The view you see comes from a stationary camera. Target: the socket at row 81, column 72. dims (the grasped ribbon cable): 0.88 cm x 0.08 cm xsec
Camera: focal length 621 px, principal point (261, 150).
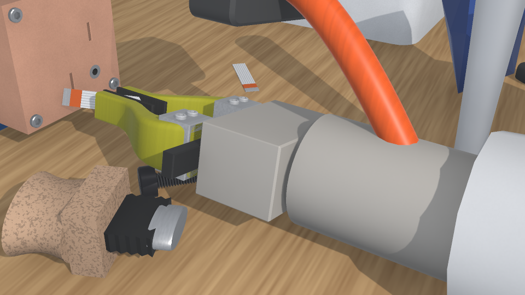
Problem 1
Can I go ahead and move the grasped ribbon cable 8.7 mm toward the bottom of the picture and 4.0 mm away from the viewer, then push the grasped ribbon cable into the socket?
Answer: Not yet. That move goes the wrong way. Tilt the grasped ribbon cable's back end 11° toward the bottom of the picture and 18° toward the viewer, pivoting on its leading end. Twist it 30° anticlockwise, as seen from its back end. Shift the grasped ribbon cable 8.7 mm toward the top of the picture and 4.0 mm away from the viewer. Then slide it straight in.

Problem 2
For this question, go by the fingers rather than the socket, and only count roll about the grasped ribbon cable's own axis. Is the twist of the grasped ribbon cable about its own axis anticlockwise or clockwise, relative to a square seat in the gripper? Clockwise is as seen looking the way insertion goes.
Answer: Clockwise

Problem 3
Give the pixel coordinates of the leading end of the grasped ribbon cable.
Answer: (63, 96)

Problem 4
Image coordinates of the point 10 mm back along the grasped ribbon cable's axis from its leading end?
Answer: (81, 98)

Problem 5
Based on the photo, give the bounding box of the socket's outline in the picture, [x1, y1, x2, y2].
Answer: [69, 72, 74, 90]

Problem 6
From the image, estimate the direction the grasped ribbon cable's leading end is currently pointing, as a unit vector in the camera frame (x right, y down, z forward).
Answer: [-0.98, -0.12, 0.16]

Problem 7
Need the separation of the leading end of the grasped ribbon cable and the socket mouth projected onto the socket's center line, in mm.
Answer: 1.5

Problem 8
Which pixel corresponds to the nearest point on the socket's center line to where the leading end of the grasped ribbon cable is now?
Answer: (74, 82)

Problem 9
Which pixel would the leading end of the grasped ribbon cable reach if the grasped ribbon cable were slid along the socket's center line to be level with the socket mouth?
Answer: (61, 95)

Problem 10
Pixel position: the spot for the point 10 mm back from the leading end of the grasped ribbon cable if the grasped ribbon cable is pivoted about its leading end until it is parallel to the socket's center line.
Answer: (77, 101)

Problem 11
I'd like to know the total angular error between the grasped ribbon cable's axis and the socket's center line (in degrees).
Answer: 21
